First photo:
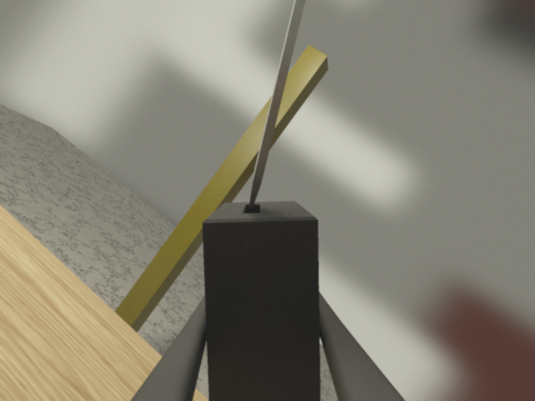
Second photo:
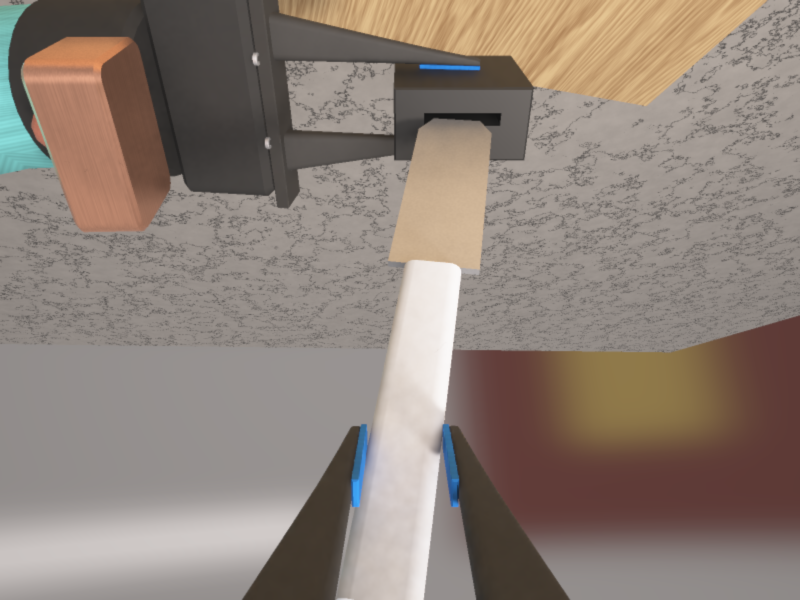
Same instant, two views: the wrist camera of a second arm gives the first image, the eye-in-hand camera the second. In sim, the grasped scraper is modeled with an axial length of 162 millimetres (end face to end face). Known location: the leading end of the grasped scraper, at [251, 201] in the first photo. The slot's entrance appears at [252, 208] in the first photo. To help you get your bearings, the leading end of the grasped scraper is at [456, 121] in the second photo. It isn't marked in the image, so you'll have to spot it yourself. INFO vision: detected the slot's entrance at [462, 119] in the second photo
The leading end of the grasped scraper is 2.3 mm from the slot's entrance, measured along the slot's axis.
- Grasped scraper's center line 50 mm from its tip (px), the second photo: [442, 211]
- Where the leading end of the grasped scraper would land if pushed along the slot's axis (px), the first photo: [251, 209]
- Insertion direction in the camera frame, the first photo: [0.02, 1.00, 0.07]
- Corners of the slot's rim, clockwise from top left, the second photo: [424, 112], [501, 112], [500, 125], [423, 125]
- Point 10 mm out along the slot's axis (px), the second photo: [464, 128]
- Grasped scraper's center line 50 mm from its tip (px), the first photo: [294, 22]
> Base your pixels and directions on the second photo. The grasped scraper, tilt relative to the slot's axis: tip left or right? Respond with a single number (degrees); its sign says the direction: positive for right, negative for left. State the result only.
13
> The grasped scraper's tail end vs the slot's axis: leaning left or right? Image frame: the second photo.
Left
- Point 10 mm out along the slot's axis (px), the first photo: [251, 174]
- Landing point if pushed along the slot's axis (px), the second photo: [456, 119]
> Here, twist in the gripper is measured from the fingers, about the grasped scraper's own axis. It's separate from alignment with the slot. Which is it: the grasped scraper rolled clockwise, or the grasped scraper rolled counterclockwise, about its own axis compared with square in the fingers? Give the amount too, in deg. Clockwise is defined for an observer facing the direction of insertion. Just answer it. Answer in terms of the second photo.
Counterclockwise, 1°
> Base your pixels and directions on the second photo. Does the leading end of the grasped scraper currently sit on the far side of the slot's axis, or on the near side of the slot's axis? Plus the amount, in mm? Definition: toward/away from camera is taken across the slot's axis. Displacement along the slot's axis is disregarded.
Near side, 0.8 mm
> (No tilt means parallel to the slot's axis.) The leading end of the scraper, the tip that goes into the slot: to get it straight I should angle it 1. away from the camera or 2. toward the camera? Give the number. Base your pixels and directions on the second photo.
1
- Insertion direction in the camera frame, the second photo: [0.00, -0.58, 0.82]
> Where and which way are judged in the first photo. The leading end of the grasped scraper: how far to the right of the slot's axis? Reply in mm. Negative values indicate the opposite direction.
-0.1
